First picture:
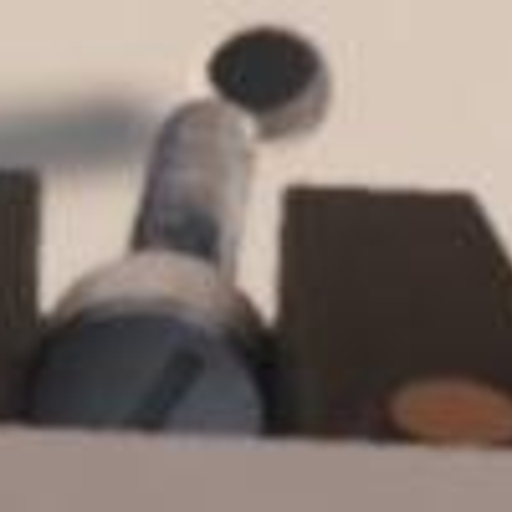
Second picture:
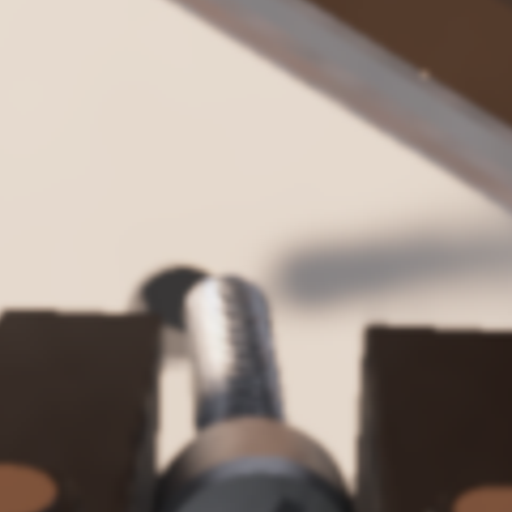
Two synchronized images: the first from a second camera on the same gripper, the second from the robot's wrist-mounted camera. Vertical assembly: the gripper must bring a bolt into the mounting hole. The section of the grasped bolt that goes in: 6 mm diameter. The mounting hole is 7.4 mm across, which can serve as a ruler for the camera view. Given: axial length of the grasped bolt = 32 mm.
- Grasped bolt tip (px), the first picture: (207, 142)
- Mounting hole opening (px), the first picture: (262, 88)
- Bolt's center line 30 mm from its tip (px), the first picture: (152, 393)
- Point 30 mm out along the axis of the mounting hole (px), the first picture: (279, 322)
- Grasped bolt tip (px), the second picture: (227, 310)
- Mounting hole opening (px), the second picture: (184, 316)
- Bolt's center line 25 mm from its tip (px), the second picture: (248, 489)
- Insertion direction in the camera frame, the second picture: [0.00, -0.15, 0.99]
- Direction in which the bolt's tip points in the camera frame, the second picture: [-0.08, -0.16, 0.98]
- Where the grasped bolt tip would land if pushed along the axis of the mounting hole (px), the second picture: (229, 290)
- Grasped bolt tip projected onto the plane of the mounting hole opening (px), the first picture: (207, 119)

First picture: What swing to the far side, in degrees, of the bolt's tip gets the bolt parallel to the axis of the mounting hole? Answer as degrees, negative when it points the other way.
-1

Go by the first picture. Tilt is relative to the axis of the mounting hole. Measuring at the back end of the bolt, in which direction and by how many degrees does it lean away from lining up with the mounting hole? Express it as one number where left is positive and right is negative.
+5°

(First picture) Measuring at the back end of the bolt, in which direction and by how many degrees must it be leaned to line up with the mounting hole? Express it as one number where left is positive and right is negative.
-5°

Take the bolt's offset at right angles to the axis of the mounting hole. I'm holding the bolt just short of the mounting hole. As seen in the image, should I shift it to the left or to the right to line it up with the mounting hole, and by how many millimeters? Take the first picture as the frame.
To the right, 3.4 mm

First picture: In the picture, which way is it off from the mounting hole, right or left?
left

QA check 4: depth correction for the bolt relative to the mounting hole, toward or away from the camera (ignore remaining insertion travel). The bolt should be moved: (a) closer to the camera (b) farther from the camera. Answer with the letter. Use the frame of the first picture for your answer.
a
